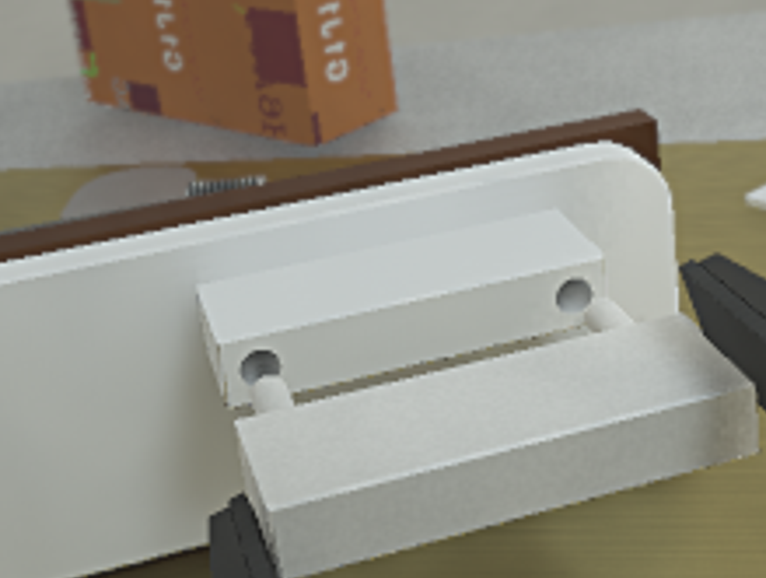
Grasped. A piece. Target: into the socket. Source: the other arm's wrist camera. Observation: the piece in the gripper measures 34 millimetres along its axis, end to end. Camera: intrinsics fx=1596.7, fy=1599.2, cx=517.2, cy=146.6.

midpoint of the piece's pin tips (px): (437, 350)
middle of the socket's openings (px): (421, 331)
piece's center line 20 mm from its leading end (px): (486, 421)
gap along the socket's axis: 11.9 mm
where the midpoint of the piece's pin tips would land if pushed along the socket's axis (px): (413, 314)
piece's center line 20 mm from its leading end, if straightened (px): (485, 421)
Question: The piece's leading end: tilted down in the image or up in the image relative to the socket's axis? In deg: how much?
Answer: 0°
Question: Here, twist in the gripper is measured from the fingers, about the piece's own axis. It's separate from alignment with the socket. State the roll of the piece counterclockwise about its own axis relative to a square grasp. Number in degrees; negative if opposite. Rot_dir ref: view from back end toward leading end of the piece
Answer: -16
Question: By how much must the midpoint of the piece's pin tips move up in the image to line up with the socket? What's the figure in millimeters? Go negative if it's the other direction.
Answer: -2.6
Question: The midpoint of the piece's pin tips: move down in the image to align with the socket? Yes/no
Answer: yes
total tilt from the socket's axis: 0°
